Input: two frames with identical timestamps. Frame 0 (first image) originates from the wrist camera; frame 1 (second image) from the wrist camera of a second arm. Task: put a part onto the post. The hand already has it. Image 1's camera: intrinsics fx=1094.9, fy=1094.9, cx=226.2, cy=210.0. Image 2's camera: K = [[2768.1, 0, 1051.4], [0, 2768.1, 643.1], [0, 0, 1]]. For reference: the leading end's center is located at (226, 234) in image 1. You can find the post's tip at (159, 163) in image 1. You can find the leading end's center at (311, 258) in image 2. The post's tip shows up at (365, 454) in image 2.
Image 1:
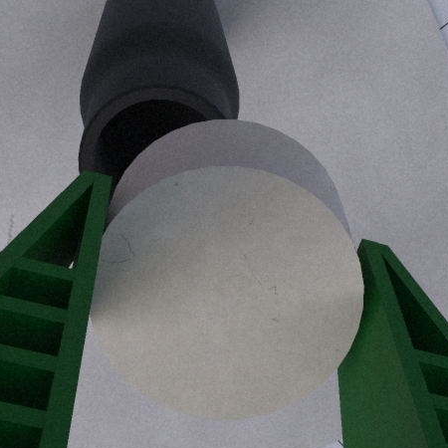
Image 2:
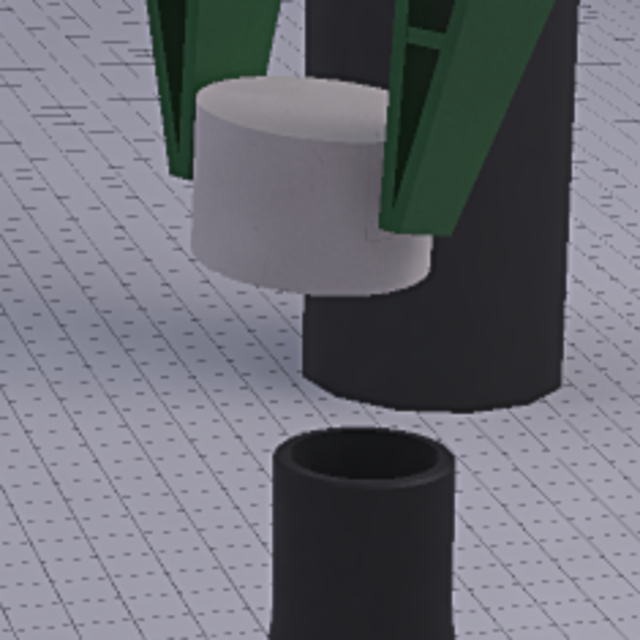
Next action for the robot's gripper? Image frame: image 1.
Tilt the part's rear end 3.1 deg right, pivoting on its leading end. Move the part 7.5 mm left and 1.9 mm closer to the camera. Then guide it straight on.
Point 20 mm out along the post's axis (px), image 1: (158, 215)
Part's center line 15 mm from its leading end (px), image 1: (225, 286)
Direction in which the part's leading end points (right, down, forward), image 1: [0.00, -0.33, 0.95]
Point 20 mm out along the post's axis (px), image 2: (367, 292)
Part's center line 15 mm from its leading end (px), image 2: (318, 133)
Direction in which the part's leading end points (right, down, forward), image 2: [-0.16, 0.90, 0.40]
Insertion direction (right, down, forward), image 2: [-0.11, 0.92, 0.38]
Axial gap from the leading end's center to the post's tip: 22.6 mm
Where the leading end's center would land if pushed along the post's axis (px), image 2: (310, 440)
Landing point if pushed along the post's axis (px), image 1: (216, 173)
